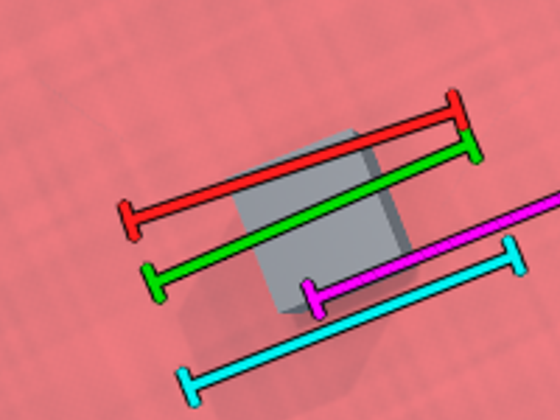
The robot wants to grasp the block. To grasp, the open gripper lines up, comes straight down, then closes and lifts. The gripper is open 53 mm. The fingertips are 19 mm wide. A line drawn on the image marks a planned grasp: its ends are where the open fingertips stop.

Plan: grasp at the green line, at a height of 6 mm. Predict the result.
It's held firmly, and lifts cleanly.
